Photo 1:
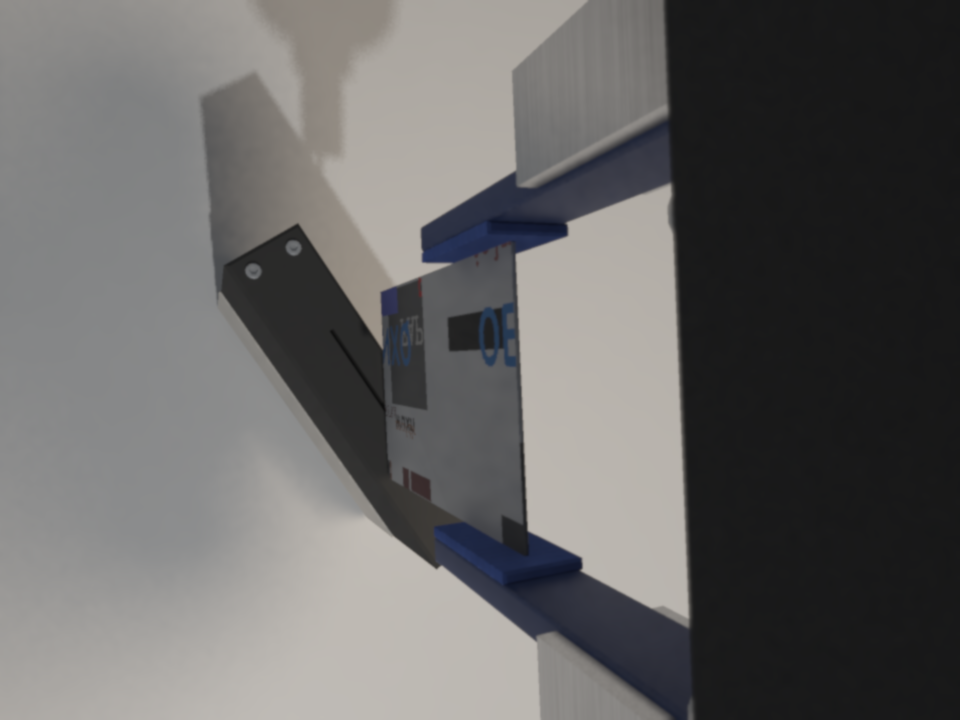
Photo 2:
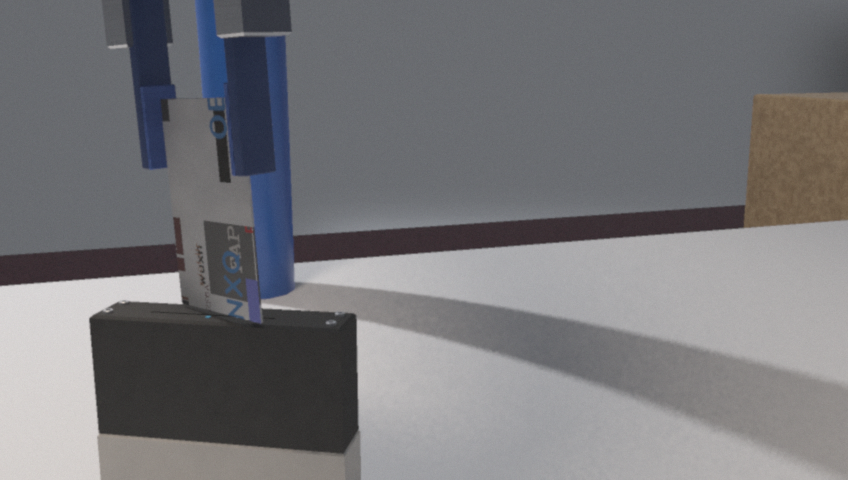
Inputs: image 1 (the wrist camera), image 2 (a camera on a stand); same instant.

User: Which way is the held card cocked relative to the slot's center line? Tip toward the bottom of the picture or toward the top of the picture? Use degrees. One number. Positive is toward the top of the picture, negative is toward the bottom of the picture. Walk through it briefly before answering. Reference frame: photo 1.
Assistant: Tip at (385, 385)
50 mm back along its center line: (446, 391)
If it were straight, that would be at (441, 381)
The difference has a component of 9.7 px toward the bottom of the picture
At about 4.54 px/mm, that's 9.7 / 4.54 = 2.1 mm
Its tail end leans asin(2.1 / 50) = 2° that way, so its tip points toward the top of the picture
So: 2

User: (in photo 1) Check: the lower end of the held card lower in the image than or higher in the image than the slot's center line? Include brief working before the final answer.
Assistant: Tip at (385, 385), slot at (384, 407)
Gap along the axis ≈ 2.3 mm
Pushed straight in, it lands at (383, 385)
Its miss has a component of 22.5 px toward the top of the picture
Scale that way ≈ 3.41 px/mm
Offset = 22.5 / 3.41 = 6.6 mm
So: Higher

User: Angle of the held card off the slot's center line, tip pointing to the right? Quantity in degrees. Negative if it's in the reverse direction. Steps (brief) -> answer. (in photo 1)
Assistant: Tip at (385, 385)
50 mm back along its center line: (446, 391)
If it were straight, that would be at (441, 381)
The difference has a component of 5.2 px to the right
At about 4.29 px/mm, that's 5.2 / 4.29 = 1.2 mm
Its tail end leans asin(1.2 / 50) = 1° that way, so its tip points to the left
So: -1

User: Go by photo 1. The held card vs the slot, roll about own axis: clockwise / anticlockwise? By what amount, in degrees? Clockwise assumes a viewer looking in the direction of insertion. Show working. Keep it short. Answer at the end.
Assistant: Across its tip, its midline runs from (381, 296) to (389, 472)
Matched to the slot, that would run from (336, 310) to (432, 455)
So it's rolled about 31° clockwise
So: 31° clockwise
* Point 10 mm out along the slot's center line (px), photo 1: (392, 408)
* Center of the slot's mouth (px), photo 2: (211, 315)
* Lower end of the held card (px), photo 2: (220, 312)
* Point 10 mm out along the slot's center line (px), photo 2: (210, 291)
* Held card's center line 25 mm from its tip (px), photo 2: (214, 252)
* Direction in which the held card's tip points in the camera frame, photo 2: [0.05, 0.98, 0.19]
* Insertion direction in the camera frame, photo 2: [0.00, 0.98, 0.21]
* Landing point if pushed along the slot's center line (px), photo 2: (220, 318)

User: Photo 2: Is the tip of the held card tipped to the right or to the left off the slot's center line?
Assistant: Right

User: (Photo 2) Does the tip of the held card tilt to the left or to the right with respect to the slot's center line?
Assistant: Right
